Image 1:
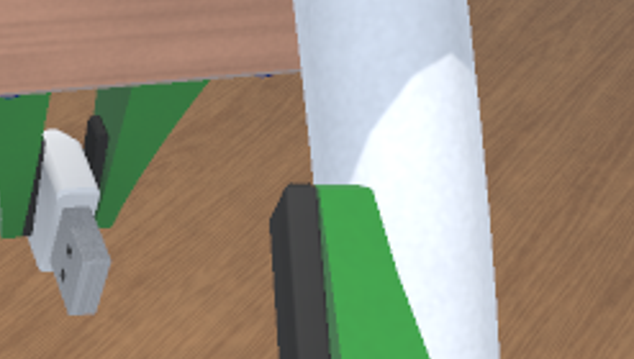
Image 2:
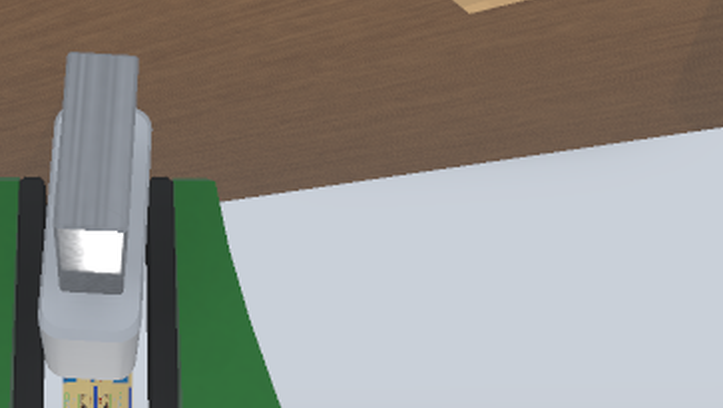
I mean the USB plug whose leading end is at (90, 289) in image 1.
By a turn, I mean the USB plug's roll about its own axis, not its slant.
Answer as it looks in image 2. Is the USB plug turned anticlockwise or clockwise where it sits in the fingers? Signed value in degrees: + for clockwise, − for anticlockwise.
3.6
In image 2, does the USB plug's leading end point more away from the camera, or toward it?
toward
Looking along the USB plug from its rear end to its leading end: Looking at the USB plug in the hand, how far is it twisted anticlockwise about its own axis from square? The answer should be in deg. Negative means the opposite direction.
3.6
